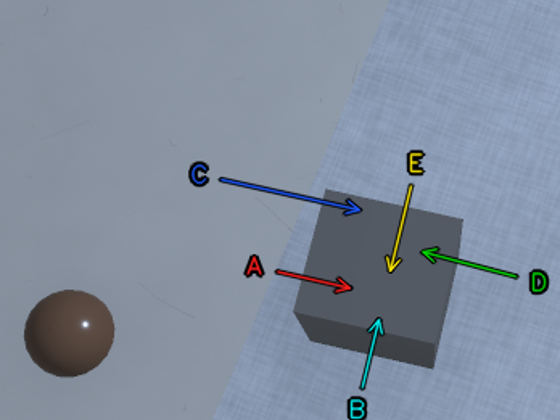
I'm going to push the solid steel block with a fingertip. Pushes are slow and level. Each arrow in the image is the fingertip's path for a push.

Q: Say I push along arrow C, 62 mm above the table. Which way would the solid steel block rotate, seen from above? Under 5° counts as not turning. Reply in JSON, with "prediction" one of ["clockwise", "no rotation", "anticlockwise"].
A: {"prediction": "clockwise"}
